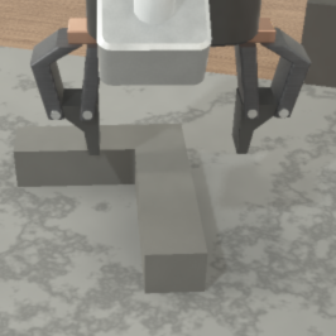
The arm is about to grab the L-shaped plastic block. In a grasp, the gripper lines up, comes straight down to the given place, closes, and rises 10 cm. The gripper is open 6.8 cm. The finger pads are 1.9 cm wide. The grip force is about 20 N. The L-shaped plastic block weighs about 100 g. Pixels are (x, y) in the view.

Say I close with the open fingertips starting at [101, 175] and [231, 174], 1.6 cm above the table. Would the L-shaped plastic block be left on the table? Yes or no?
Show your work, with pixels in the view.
Way in: clear.
The fingers overlap it by 0.7 cm from their tips.
Width at the pads: 2.7 cm
Once gripped, the pads press on it head-on.
Weight: about 100 g
Center of mass: [131, 182], 1.5 cm horizontally from the middle of where it's gripped
The pads can hold that.
Answer: No
